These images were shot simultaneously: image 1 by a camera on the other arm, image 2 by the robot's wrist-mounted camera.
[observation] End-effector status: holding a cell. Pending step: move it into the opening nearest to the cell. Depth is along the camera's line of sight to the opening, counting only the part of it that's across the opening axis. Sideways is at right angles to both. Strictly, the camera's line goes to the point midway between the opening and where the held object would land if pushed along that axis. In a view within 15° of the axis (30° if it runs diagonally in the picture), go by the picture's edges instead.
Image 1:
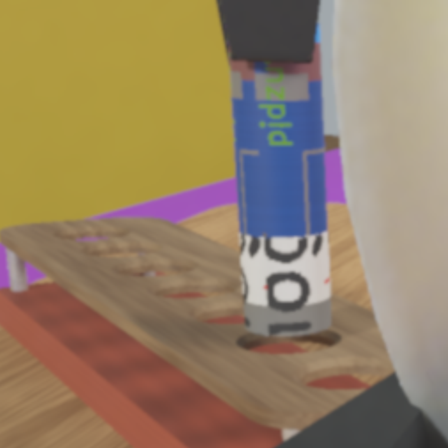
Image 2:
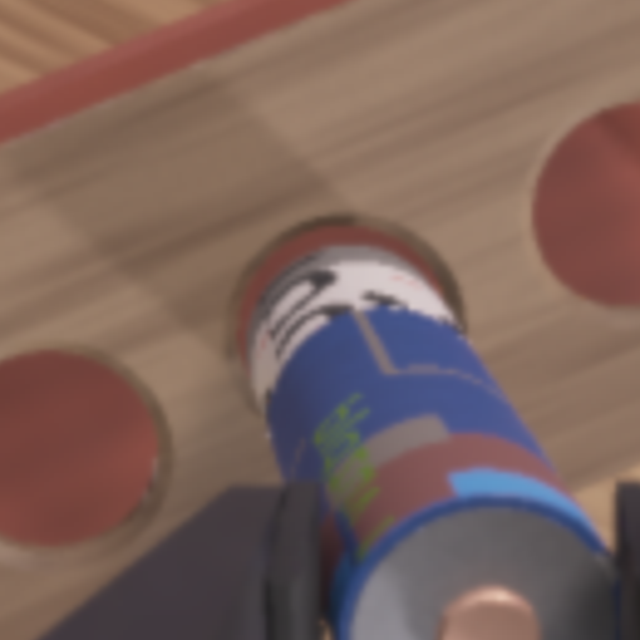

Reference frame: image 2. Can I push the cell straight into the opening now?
Yes. It's lined up and straight, so push it straight in.
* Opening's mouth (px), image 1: [289, 339]
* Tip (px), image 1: [288, 326]
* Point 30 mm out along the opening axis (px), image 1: [283, 204]
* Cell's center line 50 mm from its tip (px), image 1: [277, 95]
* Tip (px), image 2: [346, 343]
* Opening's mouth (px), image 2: [346, 334]
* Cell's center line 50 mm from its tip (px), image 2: [442, 545]
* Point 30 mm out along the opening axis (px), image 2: [396, 436]
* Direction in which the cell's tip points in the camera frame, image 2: [-0.17, -0.34, 0.92]
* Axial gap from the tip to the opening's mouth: 3.0 mm
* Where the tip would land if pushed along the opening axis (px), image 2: [342, 334]
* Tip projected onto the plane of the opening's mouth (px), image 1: [289, 339]
